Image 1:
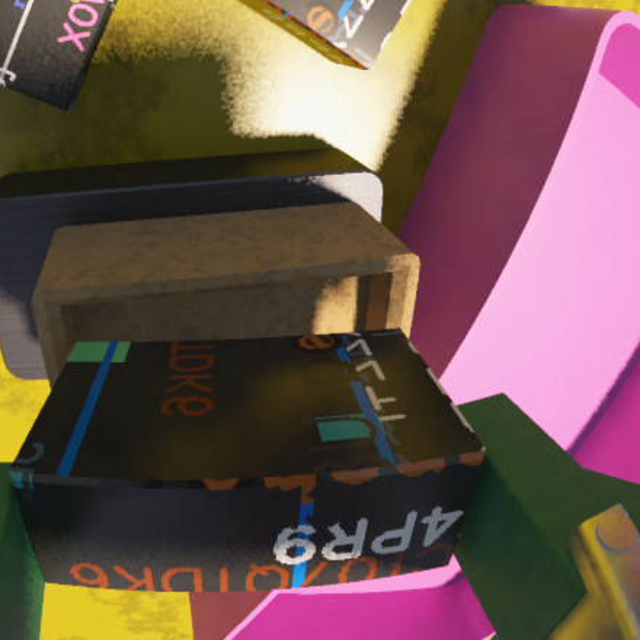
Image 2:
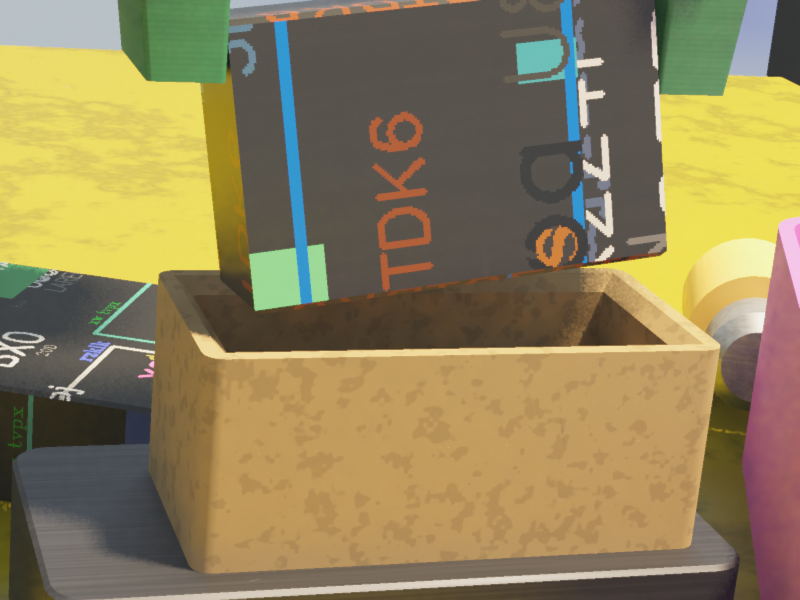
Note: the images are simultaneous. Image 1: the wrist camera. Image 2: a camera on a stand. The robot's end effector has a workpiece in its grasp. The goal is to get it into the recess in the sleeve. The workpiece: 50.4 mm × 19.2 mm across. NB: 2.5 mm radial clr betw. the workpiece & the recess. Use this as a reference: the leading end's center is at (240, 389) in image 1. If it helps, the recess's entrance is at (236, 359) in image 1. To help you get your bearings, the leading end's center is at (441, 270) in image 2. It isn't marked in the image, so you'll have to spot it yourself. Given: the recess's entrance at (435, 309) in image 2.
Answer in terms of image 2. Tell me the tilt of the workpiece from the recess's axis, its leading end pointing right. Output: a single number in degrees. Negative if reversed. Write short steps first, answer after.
Leading end at (441, 270)
30 mm back along its center line: (422, 20)
If it were straight, that would be at (466, 23)
The difference has a component of 44.4 px left
At about 8.61 px/mm, that's 44.4 / 8.61 = 5.2 mm
Its back end leans asin(5.2 / 30) = 10° that way, so its leading end points right
Answer: 10

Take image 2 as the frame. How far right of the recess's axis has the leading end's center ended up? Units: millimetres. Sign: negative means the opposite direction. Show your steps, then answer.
Leading end at (441, 270), recess at (435, 309)
Gap along the axis ≈ 5.6 mm
Pushed straight in, it lands at (437, 314)
Its miss has a component of 3.1 px right
Scale that way ≈ 8.22 px/mm
Offset = 3.1 / 8.22 = 0.4 mm
Answer: 0.4

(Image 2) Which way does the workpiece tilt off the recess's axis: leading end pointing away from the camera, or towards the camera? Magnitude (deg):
5 deg towards

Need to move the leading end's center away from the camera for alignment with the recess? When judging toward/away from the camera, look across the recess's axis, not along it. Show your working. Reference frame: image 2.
Image 2: leading end at (441, 270), recess at (435, 309)
Image 1: leading end at (240, 389), recess at (236, 359)
Let g be the gap along the axis, d the offset away from image 2's camera, and s the offset to the right in image 2
s ≈ 0.4 mm
In image 2 it looks 4.7 mm out along the axis: 0.95 g + 0.31 d = 4.7
In image 1 it looks 5.0 mm out along the axis: 0.61 g - 0.67 d + 0.43 s = 5.0
Solving: g = 5.6 mm, d = -2.1 mm
Answer: yes

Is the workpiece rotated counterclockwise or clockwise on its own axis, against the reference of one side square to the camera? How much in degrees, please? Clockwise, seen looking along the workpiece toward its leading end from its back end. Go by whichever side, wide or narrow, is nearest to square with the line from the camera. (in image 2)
17 deg counterclockwise
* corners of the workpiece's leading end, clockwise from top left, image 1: (82, 343), (394, 329), (383, 422), (96, 434)
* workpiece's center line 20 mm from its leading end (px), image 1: (246, 470)
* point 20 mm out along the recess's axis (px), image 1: (261, 442)
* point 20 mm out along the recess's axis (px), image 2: (450, 150)
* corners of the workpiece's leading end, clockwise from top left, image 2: (227, 285), (601, 232), (660, 256), (259, 314)
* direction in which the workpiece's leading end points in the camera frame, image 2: [0.08, 0.97, 0.22]
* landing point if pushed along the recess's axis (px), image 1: (234, 369)

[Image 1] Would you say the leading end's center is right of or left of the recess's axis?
left

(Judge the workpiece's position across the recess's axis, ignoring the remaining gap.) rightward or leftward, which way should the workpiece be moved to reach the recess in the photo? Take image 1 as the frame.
rightward
